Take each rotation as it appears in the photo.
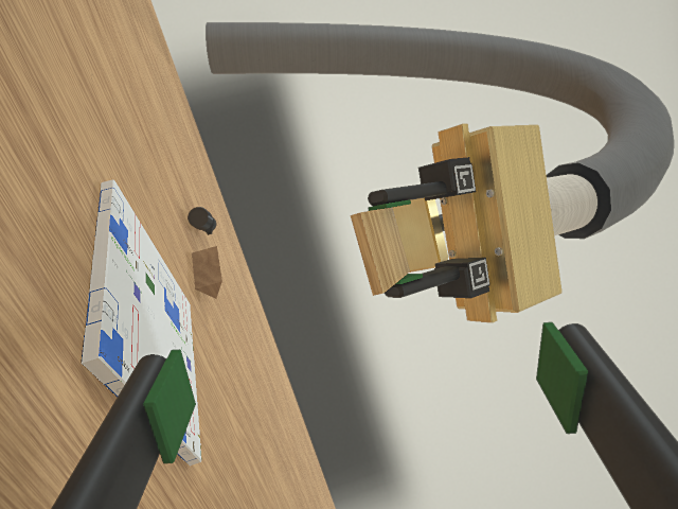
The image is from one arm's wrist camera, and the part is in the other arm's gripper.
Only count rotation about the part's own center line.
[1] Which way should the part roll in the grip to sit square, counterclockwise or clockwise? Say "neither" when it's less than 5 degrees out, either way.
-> Clockwise
